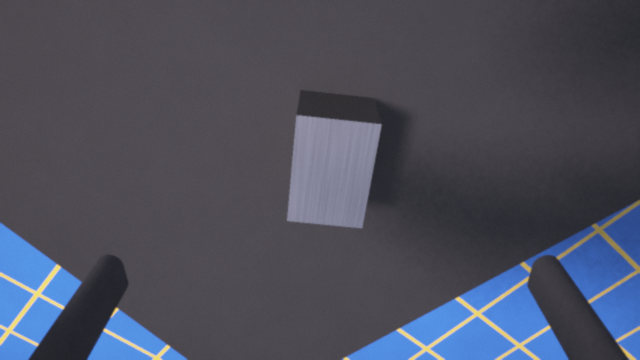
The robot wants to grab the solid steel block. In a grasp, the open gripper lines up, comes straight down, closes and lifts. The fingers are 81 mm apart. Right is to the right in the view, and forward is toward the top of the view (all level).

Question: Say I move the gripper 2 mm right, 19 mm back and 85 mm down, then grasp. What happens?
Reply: It's held firmly, and lifts cleanly.
